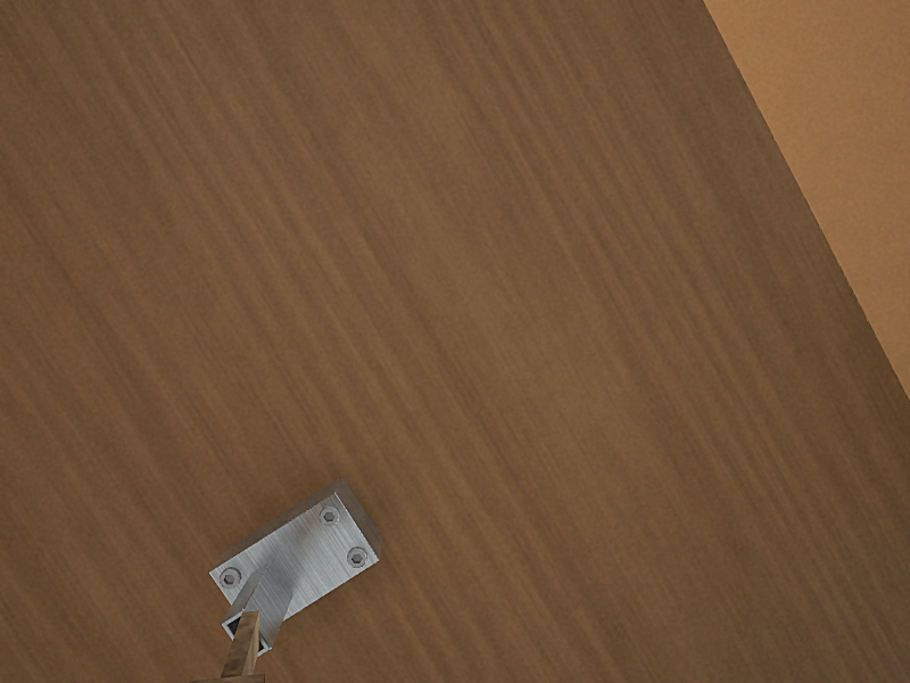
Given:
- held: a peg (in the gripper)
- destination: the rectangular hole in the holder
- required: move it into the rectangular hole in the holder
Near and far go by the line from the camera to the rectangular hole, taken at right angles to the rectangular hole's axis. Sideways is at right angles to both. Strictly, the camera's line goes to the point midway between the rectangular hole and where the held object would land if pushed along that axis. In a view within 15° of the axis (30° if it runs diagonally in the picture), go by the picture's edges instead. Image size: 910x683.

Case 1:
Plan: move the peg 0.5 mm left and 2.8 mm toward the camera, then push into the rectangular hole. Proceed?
No. That move goes the wrong way. Swing the peg's tail end 5° left and 8° away from the camera, pivoting on its tip. Roll it 33° counterclockwise, as seen from its tail end. Shift the peg 0.5 mm left and 2.8 mm away from the camera. Then slide it straight in.
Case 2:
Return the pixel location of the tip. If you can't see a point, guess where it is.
(250, 630)
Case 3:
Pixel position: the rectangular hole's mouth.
(245, 636)
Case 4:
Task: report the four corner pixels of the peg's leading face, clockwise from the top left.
(244, 612), (257, 611), (257, 648), (243, 649)
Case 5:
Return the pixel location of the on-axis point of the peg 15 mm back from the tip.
(243, 656)
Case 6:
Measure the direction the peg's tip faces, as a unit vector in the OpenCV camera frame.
[-0.22, 0.03, 0.98]
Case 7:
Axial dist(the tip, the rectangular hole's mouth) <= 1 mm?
Yes
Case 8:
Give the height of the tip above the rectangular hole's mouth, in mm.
0.9
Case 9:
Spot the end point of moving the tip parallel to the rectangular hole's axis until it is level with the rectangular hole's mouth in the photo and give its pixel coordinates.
(251, 628)
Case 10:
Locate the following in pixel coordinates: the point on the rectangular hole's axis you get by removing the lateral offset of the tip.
(244, 638)
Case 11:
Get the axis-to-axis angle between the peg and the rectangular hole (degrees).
10
